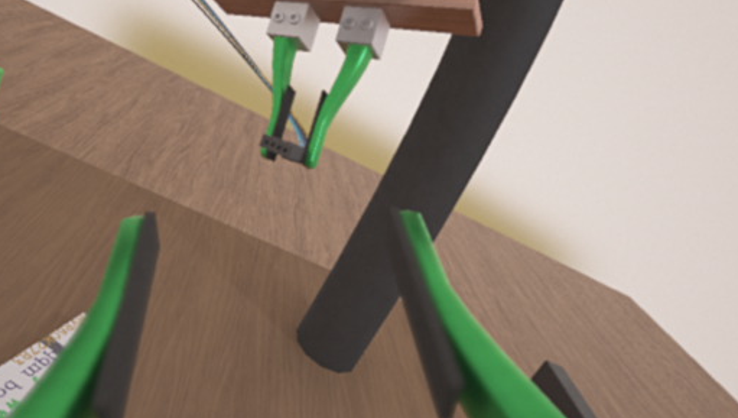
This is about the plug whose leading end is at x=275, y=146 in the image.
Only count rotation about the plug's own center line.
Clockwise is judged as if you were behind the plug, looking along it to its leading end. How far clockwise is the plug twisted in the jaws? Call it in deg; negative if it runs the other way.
-11.5
